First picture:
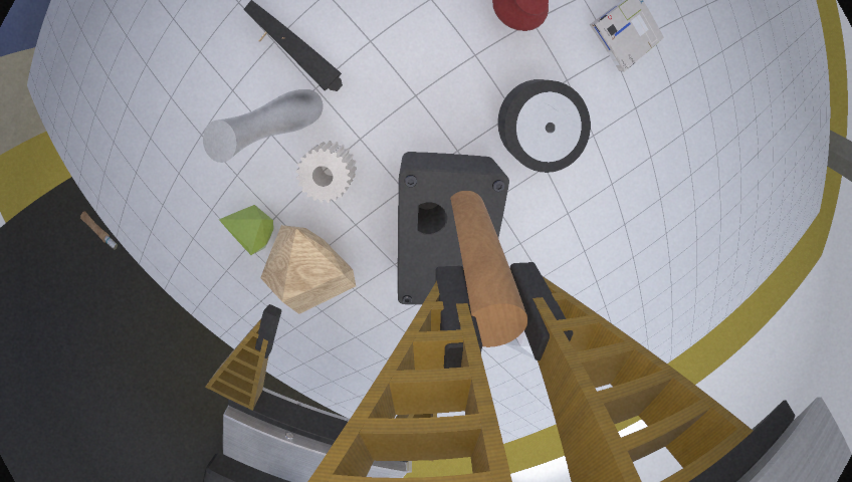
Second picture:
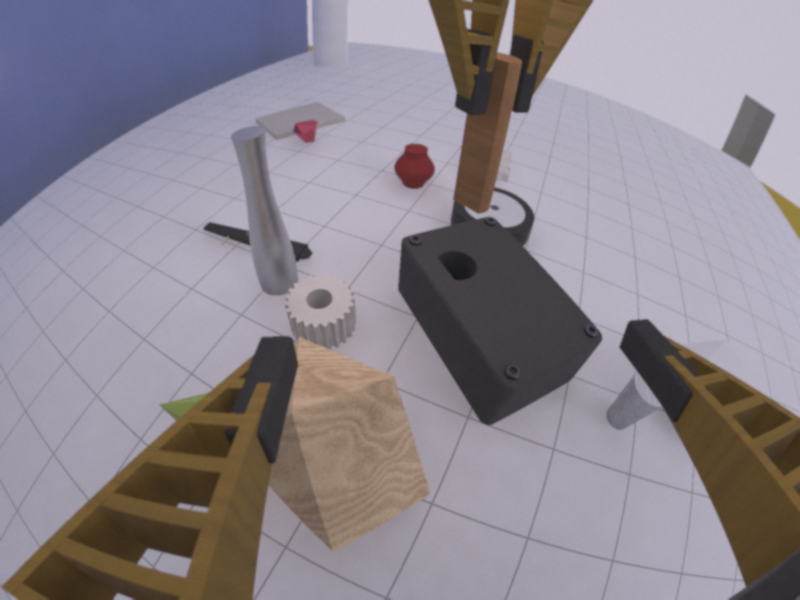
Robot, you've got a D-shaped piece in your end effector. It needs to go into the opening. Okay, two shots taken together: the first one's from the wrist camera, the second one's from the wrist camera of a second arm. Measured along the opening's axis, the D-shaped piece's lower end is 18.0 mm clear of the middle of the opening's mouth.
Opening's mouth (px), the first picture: [428, 218]
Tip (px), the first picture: [465, 208]
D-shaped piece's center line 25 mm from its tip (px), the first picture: [474, 242]
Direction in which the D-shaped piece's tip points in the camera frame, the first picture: [-0.01, -0.54, 0.84]
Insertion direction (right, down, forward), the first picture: [-0.03, -0.52, 0.85]
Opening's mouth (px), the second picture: [456, 264]
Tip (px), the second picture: [471, 202]
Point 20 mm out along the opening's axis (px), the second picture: [465, 225]
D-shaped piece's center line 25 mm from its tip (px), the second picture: [482, 149]
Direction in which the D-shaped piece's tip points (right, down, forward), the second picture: [-0.05, 0.64, 0.77]
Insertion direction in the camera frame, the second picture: [-0.06, 0.66, 0.75]
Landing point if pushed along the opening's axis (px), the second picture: [464, 235]
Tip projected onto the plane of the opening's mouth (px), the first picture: [459, 191]
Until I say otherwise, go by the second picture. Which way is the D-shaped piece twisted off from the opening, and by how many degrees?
Counterclockwise, 21°
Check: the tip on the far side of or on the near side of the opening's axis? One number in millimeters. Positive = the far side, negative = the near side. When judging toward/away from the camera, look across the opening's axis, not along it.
20
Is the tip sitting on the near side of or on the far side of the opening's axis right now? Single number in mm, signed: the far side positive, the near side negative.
20
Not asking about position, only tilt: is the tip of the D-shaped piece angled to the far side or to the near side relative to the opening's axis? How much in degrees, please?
Far side, 2°
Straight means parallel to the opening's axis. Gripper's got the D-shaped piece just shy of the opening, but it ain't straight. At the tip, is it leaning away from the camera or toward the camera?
Away
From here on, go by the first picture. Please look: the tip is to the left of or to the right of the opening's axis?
Right
